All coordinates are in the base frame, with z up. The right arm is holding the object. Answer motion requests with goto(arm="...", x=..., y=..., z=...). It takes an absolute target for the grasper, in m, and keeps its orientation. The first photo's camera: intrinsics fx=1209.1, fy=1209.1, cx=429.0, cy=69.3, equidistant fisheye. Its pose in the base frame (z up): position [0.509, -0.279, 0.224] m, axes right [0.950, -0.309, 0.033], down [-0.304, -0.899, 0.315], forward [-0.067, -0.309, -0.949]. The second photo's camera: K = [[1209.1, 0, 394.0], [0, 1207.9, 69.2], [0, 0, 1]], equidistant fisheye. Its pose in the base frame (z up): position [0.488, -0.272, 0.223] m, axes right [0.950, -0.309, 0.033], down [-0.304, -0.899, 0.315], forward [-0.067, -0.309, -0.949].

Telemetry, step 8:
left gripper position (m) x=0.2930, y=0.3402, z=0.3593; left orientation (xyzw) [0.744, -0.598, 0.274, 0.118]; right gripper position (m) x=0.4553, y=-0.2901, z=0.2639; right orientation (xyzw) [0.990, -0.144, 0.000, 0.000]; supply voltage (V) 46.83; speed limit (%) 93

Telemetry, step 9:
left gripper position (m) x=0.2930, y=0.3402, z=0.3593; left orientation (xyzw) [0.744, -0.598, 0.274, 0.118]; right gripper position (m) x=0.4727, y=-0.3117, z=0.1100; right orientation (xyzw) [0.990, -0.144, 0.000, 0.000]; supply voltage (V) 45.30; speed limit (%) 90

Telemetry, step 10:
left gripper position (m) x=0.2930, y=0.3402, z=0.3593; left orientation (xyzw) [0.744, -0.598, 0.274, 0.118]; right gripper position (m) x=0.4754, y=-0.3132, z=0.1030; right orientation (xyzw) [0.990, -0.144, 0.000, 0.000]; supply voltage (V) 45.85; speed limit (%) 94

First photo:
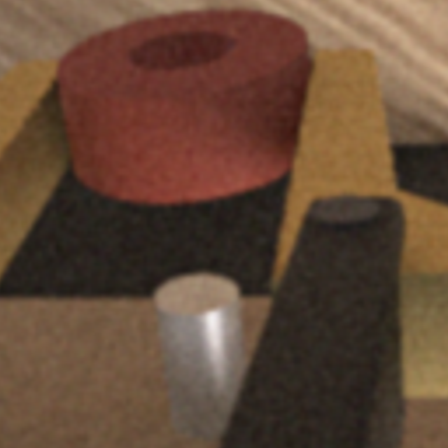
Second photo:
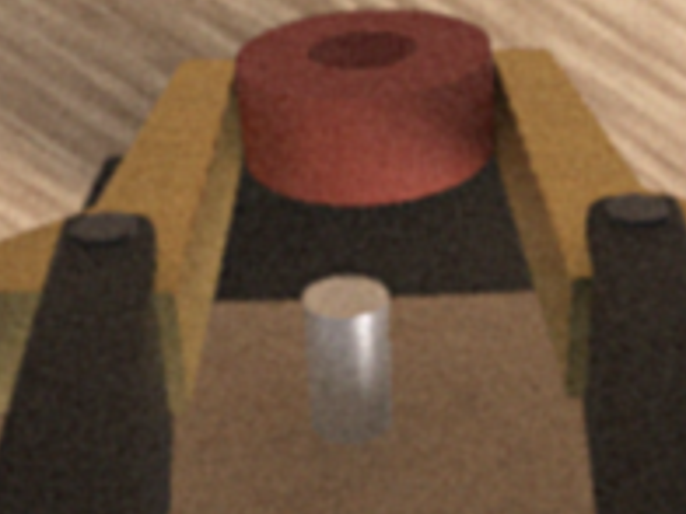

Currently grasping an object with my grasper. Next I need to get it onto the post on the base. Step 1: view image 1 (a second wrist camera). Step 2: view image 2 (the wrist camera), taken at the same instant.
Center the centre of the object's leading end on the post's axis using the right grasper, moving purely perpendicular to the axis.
goto(arm="right", x=0.4720, y=-0.3122, z=0.0942)

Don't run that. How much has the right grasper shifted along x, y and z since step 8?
x=0.0201, y=-0.0231, z=-0.1609

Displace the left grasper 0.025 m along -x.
goto(arm="left", x=0.2680, y=0.3402, z=0.3593)
